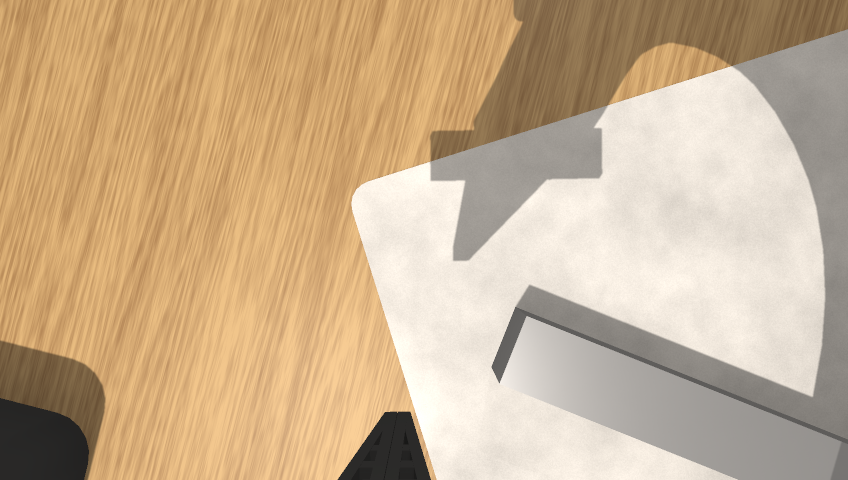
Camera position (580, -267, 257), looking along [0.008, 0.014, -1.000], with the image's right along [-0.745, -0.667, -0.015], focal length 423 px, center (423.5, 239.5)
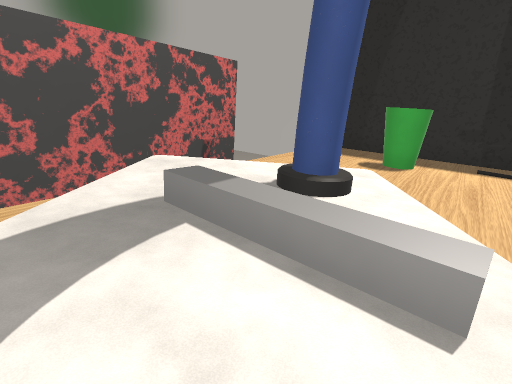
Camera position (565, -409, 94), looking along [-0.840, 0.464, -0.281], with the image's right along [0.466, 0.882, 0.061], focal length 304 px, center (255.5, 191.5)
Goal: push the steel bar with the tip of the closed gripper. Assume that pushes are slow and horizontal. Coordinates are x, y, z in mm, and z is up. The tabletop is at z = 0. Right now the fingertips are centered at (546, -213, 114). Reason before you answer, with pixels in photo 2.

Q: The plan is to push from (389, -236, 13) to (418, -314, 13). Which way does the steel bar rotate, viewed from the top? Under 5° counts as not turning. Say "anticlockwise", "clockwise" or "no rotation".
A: Center of mass: (280, 218)
Path: (335, 209) to (273, 237)
Looking along the push, its line passes 15 mm left of the center of mass.
Pushing on the left turns it clockwise.
Answer: clockwise
